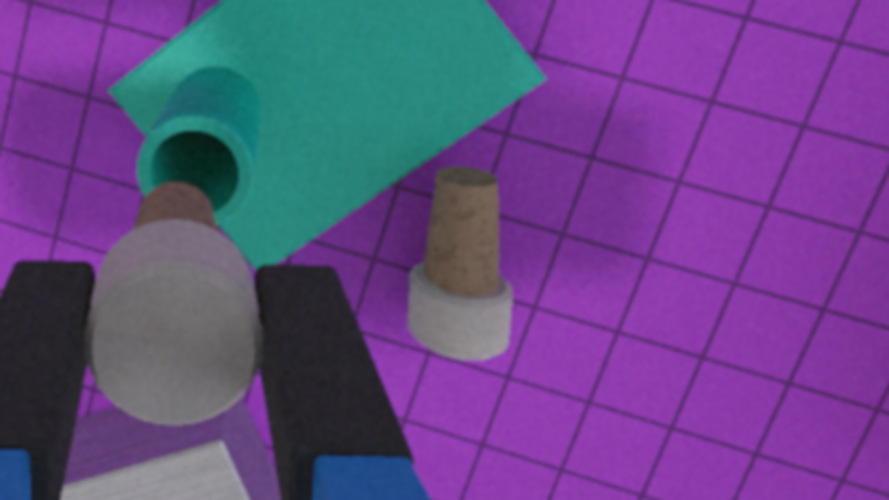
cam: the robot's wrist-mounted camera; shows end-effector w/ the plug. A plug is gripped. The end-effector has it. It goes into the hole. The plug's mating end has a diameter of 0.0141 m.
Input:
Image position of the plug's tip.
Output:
[175, 217]
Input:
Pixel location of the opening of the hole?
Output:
[194, 173]
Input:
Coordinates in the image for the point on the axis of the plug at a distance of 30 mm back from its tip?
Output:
[173, 325]
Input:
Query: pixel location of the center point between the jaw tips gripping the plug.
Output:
[174, 298]
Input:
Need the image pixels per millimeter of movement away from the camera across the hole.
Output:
5.6
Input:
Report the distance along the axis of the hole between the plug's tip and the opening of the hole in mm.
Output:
11.8 mm
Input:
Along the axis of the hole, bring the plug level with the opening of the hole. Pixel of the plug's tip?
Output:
[185, 189]
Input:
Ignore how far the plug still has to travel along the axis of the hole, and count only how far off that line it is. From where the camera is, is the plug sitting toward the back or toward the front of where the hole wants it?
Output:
back
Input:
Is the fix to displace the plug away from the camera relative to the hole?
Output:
No
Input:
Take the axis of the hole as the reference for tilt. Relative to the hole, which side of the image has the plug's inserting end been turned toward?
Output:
Left
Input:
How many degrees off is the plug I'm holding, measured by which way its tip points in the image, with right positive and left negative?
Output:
-8°
